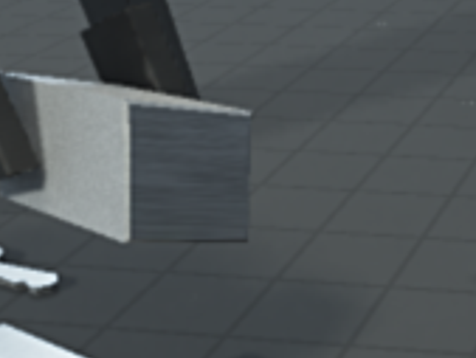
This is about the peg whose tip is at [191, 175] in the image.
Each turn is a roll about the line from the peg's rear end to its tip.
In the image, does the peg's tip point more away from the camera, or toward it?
Toward
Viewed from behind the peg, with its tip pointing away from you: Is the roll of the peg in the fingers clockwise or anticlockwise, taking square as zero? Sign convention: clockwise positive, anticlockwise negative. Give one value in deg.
-18
